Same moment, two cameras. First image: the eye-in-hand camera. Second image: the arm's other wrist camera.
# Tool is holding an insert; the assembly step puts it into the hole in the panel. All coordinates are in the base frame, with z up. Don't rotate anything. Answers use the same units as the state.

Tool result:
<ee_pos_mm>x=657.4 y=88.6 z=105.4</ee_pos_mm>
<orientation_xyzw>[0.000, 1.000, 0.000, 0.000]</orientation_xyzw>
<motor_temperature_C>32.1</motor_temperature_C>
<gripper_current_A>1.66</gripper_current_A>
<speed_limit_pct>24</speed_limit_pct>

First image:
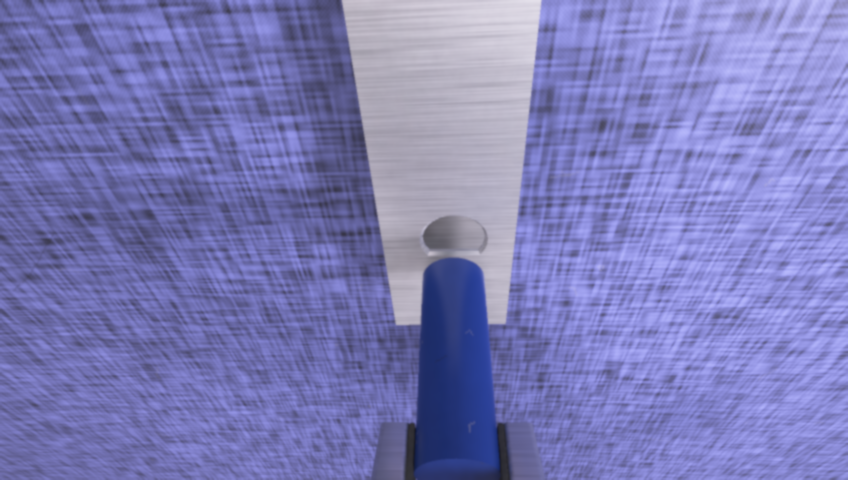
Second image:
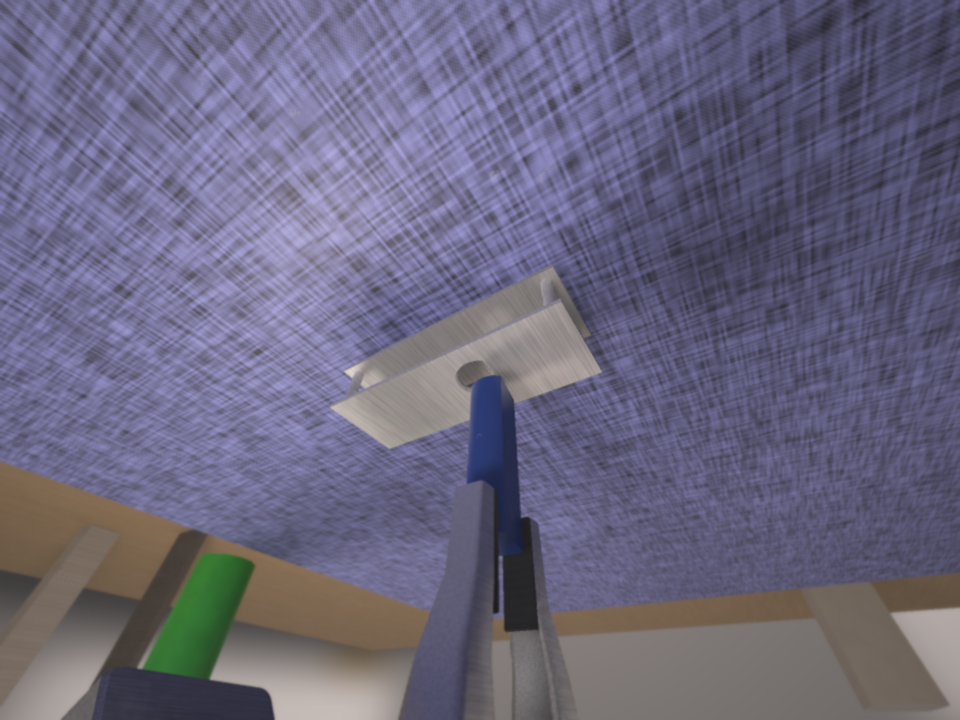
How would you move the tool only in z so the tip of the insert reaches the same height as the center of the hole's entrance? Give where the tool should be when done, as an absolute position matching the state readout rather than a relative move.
x=657.4 y=88.6 z=95.4
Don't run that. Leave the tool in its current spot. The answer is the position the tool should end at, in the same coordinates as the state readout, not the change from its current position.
x=657.4 y=88.6 z=105.4
